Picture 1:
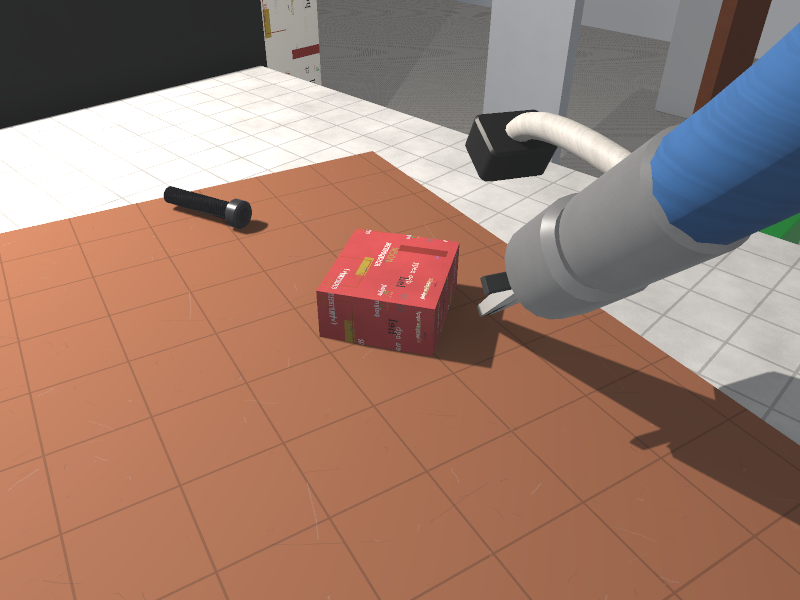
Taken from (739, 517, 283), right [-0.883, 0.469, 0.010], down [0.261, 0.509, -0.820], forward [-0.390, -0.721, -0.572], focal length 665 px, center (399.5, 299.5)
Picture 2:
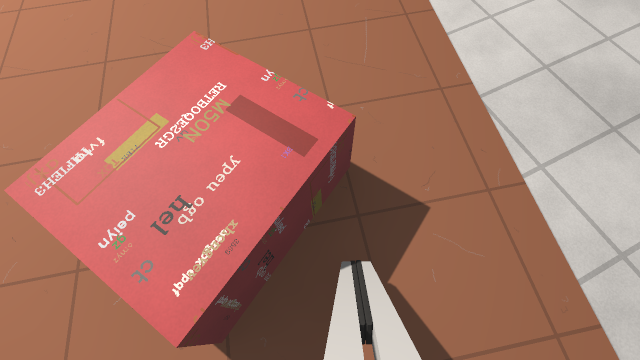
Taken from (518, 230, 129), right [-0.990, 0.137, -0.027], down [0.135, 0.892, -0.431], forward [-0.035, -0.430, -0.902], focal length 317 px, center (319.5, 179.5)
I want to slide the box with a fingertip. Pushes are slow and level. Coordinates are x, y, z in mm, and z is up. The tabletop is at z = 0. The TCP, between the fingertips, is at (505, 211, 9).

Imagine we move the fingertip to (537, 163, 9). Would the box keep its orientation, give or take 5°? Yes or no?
No
